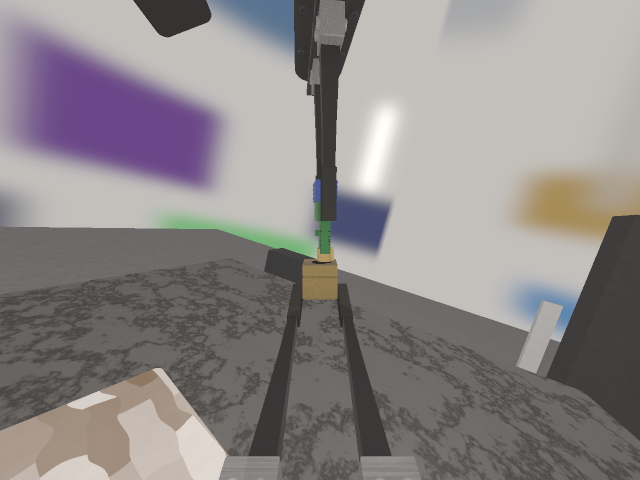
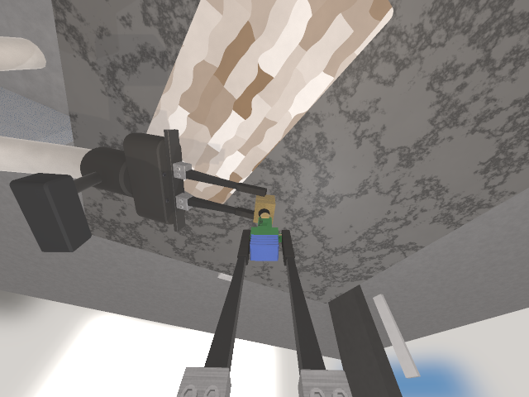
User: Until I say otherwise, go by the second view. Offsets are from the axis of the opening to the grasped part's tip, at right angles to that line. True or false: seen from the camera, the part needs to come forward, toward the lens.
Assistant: True
